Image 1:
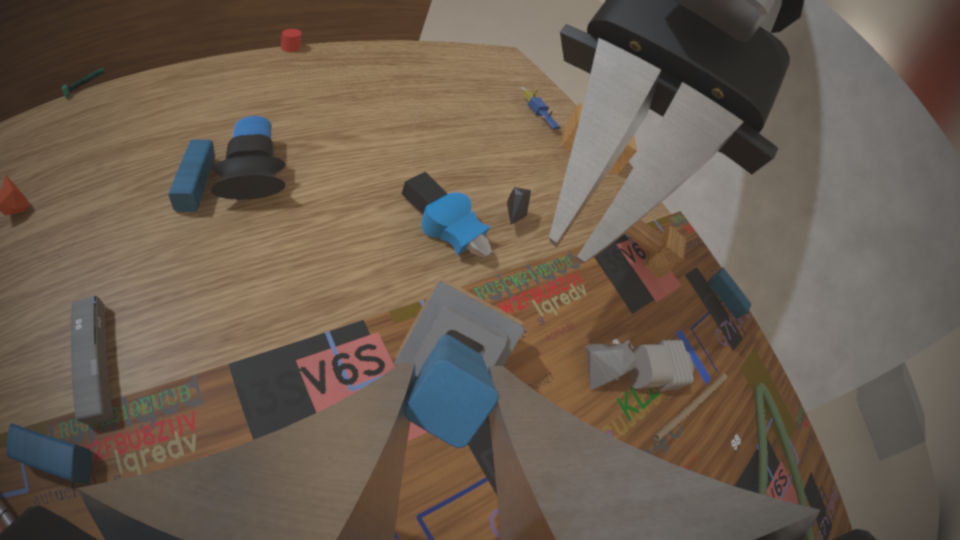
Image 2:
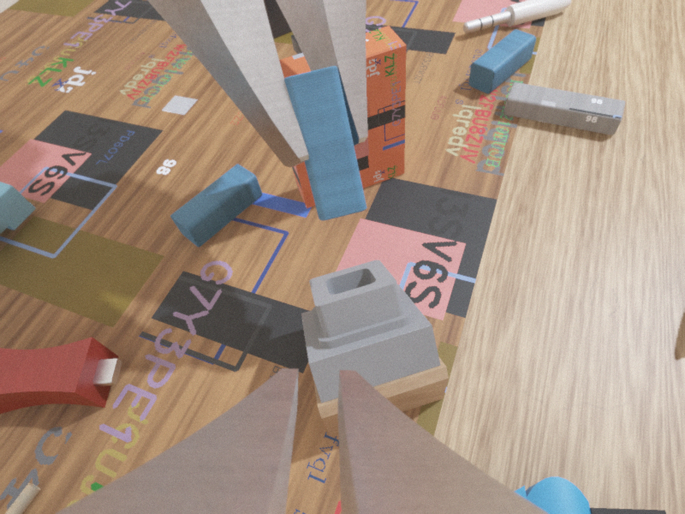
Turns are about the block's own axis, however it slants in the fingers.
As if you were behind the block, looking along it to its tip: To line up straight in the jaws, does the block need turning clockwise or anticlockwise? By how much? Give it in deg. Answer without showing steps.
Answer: 30.7 deg anticlockwise

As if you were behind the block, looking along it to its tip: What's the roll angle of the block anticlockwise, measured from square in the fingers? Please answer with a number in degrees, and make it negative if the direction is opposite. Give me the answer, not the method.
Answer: -30.7

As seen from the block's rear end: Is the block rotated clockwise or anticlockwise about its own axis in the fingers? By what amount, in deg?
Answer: 30.7 deg clockwise

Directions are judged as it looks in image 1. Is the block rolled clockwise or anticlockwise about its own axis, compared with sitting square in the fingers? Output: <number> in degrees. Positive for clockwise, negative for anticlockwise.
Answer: 30.7
